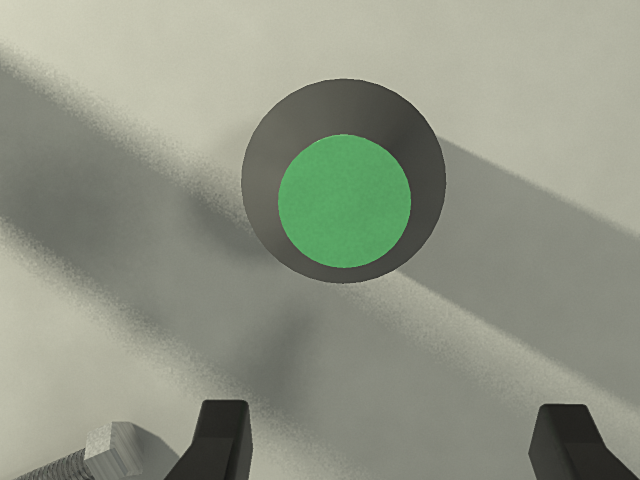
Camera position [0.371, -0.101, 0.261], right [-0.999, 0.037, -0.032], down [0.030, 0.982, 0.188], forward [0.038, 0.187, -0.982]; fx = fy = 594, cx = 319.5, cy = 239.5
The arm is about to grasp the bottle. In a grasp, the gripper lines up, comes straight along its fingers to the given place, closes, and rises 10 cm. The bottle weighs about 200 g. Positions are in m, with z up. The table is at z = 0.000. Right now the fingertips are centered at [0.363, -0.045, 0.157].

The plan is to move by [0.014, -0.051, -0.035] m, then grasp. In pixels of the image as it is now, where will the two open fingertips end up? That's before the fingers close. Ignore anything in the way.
[201, 150] and [430, 150]

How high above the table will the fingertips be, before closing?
0.122 m

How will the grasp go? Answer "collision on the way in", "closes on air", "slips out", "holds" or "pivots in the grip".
holds
